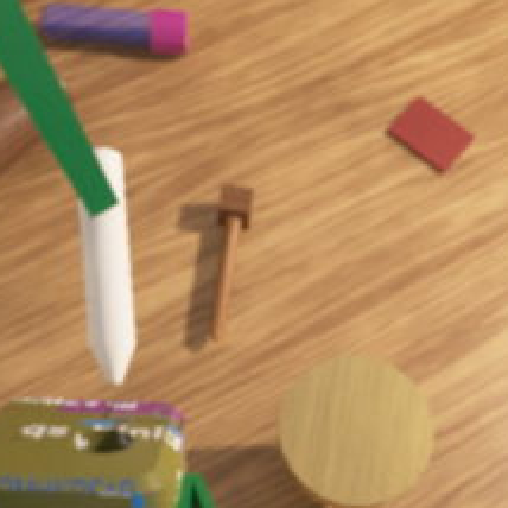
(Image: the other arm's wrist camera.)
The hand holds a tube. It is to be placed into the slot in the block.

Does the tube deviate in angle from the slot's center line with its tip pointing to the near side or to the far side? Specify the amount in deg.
Near side, 27 degrees

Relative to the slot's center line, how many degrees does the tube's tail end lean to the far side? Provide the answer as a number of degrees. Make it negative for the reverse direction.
27

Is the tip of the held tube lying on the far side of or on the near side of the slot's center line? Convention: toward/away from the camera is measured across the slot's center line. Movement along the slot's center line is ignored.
Far side

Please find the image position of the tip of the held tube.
(115, 384)

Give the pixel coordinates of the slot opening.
(102, 441)

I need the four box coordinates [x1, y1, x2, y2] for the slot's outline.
[70, 429, 134, 453]

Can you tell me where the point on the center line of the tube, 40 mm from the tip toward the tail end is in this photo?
(101, 198)

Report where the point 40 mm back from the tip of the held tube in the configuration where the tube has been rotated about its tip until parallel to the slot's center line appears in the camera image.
(105, 185)

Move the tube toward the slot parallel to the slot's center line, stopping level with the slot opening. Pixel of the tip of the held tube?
(115, 392)
